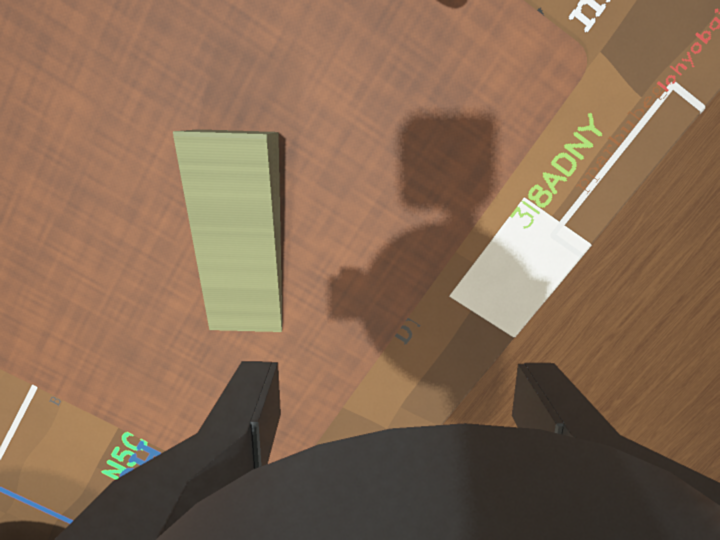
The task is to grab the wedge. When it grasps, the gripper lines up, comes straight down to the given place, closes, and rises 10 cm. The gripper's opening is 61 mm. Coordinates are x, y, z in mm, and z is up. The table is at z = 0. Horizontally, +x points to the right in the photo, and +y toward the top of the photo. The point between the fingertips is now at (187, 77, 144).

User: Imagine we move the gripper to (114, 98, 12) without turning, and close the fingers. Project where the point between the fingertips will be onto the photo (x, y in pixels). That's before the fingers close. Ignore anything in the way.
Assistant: (235, 212)

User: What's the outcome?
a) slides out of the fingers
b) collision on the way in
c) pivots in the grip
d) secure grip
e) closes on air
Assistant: d

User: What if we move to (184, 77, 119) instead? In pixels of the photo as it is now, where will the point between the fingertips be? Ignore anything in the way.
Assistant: (384, 345)
